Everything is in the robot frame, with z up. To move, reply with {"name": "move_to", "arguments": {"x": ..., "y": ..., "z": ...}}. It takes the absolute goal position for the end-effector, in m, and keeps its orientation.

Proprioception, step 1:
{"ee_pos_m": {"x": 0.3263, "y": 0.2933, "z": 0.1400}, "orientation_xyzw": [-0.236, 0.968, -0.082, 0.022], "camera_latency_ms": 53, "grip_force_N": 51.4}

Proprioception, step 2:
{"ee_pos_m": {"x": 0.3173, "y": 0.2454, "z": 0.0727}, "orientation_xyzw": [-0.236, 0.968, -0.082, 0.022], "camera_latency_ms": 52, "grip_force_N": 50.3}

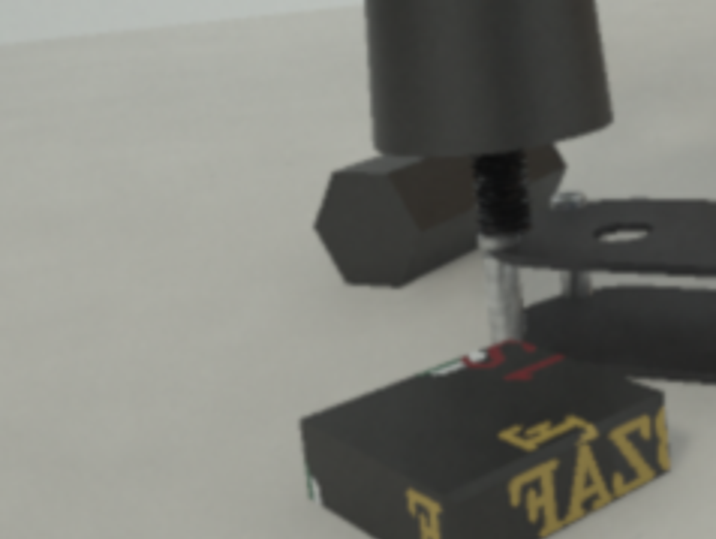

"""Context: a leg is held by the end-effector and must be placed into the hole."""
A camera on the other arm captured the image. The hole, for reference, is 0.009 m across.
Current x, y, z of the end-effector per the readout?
{"x": 0.3173, "y": 0.2454, "z": 0.0727}
